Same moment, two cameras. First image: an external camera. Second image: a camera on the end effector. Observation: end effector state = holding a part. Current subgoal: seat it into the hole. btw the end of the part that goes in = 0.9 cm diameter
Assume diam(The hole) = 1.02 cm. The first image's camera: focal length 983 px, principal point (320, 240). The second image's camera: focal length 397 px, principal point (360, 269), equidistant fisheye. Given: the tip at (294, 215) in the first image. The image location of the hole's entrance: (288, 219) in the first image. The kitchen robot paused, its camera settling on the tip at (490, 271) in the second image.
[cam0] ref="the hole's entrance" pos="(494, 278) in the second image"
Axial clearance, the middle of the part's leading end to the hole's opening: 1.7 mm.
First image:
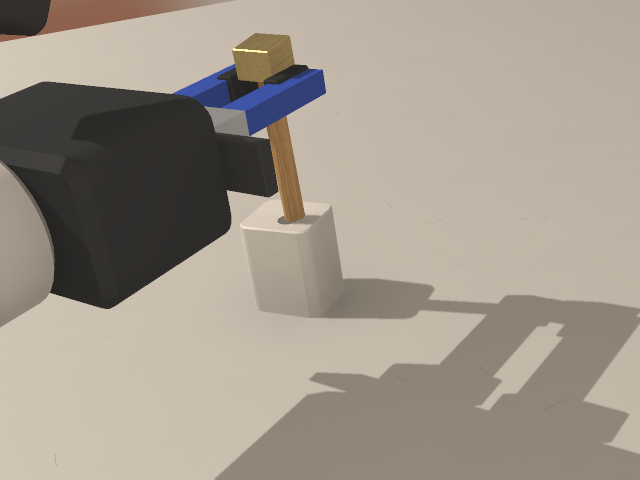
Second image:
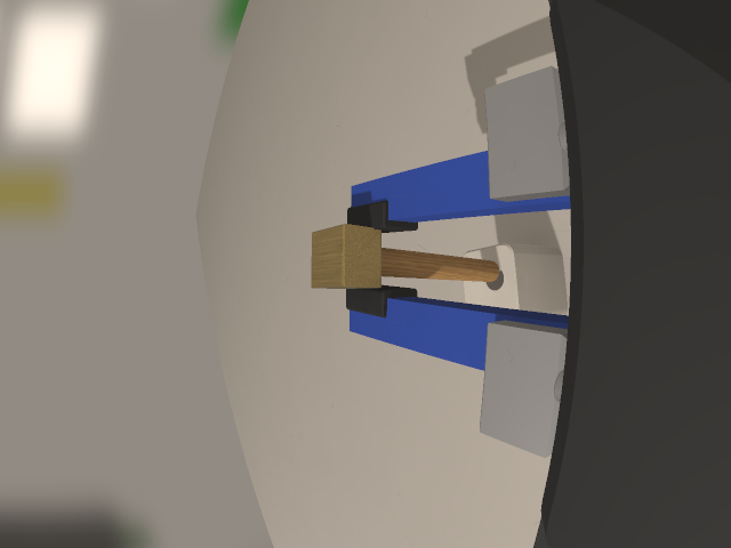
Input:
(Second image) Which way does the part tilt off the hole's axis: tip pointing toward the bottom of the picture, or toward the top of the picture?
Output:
Down
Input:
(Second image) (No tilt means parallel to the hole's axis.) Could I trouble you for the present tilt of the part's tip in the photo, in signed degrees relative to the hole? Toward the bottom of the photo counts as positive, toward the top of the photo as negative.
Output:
+3°
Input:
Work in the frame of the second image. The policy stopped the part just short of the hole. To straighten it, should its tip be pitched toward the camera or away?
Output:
Its tip should be pitched toward the camera.
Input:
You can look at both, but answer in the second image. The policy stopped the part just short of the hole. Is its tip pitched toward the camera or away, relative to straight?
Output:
Its tip is pitched away from the camera.
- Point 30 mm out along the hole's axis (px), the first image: (277, 156)
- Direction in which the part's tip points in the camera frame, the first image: [0.15, 0.83, 0.54]
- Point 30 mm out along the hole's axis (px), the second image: (444, 280)
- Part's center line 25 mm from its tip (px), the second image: (453, 268)
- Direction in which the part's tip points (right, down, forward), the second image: [0.79, 0.05, 0.61]
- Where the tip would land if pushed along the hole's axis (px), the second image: (492, 271)
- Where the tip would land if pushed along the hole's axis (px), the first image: (295, 219)
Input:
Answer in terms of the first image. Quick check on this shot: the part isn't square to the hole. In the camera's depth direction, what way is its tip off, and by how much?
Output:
Away from the camera, 6°
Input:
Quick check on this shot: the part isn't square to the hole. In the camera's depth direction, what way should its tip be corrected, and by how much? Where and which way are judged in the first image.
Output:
Toward the camera, 6°
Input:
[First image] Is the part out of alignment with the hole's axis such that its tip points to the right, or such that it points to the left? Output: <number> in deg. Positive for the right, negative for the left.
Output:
1
